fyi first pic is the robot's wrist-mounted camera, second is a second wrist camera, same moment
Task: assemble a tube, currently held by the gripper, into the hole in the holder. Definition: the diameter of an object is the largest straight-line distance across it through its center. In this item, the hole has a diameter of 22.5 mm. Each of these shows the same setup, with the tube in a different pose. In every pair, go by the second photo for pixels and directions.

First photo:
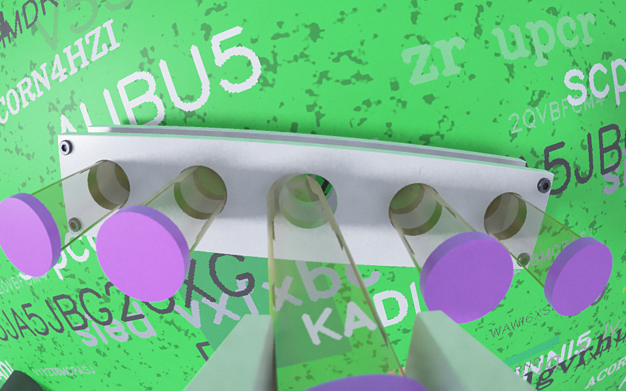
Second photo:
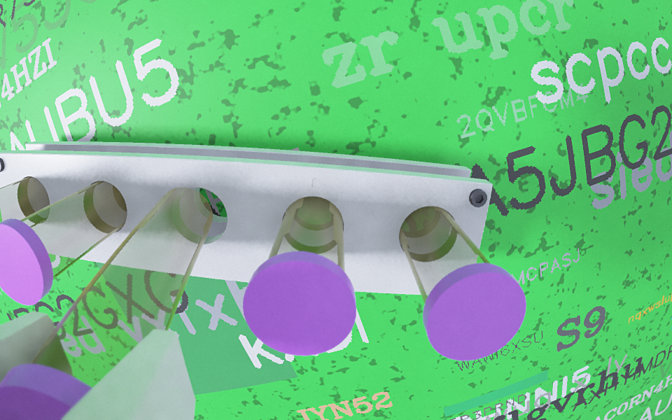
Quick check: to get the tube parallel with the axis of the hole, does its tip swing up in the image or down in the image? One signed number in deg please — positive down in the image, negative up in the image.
2
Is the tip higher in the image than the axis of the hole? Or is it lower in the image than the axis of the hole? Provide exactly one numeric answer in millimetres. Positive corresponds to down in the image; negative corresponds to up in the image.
-1.4
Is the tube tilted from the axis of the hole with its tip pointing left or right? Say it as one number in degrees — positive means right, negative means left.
-7
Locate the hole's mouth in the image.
[199, 216]
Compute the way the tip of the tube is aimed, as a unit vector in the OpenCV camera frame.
[-0.13, -0.35, 0.93]

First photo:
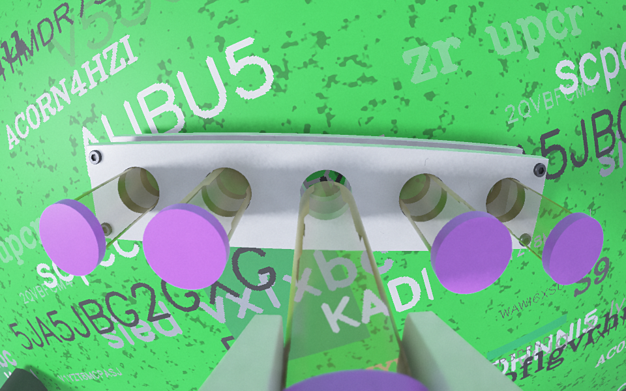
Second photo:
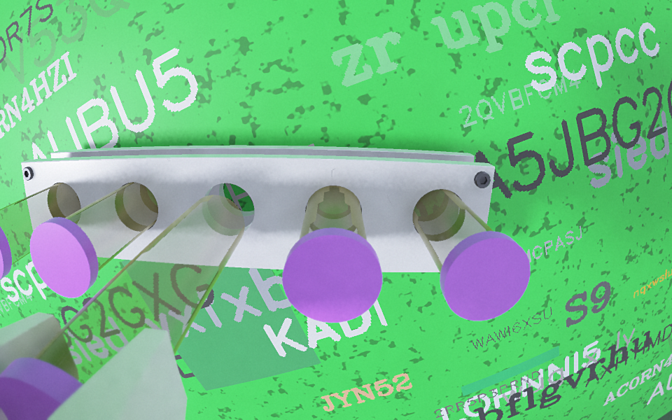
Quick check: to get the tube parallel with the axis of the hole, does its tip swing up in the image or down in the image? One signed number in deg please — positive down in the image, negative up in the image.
0
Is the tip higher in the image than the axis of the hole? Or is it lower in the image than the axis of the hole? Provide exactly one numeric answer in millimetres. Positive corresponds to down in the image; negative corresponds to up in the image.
0.0
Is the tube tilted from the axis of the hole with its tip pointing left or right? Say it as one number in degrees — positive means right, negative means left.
0
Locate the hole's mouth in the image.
[227, 210]
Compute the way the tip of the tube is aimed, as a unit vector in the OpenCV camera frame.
[0.00, -0.31, 0.95]

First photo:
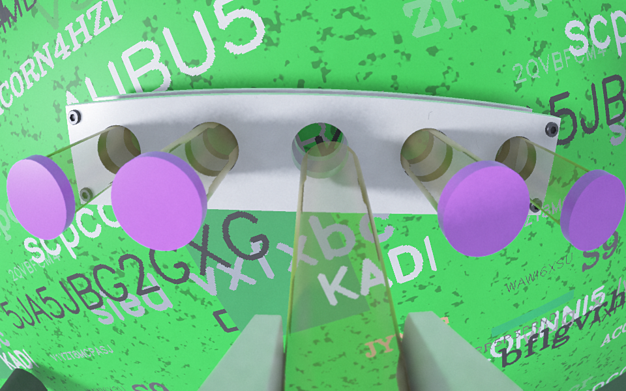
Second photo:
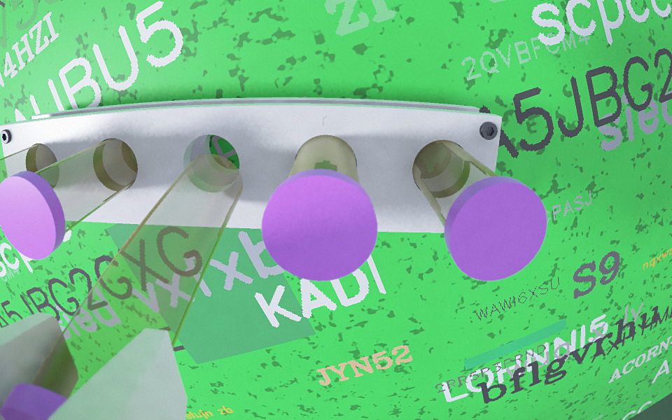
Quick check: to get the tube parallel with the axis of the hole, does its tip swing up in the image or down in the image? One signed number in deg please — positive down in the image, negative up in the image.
8
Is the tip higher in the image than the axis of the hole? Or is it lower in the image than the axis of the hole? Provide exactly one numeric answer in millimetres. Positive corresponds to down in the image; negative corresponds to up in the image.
4.1
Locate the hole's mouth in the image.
[210, 164]
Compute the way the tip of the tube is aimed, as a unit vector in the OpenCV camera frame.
[0.01, -0.50, 0.87]
